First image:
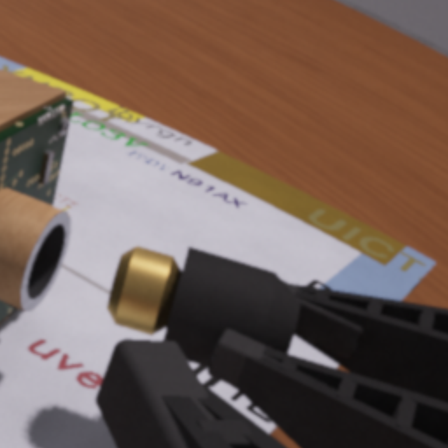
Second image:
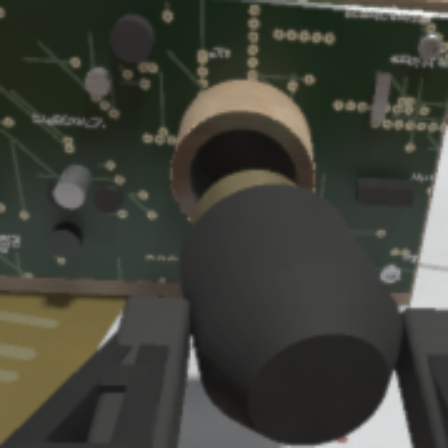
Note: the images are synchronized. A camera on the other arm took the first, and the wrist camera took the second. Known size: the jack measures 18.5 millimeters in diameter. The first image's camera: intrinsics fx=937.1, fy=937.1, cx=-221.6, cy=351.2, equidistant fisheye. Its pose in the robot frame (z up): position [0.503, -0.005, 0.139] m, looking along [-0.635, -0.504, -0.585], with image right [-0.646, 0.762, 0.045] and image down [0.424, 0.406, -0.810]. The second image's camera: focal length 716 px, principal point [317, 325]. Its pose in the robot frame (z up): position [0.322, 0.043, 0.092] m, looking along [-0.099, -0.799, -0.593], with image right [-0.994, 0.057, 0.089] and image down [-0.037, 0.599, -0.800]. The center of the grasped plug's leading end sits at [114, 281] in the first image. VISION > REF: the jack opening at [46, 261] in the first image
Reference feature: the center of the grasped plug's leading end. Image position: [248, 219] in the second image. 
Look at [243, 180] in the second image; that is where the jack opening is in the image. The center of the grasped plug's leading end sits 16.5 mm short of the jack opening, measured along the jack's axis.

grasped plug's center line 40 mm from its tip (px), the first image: [284, 333]
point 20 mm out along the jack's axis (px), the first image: [125, 295]
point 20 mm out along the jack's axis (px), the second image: [239, 239]
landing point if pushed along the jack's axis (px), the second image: [250, 172]
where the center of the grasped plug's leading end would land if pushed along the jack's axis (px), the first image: [50, 254]
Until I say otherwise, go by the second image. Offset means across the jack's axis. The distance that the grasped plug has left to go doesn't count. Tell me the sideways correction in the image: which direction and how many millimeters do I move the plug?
Left, 1 mm
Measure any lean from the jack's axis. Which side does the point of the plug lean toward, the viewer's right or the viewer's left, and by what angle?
The viewer's left, 12°
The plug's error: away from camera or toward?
Toward the camera.
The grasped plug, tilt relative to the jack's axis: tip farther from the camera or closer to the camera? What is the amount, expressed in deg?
farther, 2 degrees
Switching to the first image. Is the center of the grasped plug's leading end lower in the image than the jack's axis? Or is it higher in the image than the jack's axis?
higher
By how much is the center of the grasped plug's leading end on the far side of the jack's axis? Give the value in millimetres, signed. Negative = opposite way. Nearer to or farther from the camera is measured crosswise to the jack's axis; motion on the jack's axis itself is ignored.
0
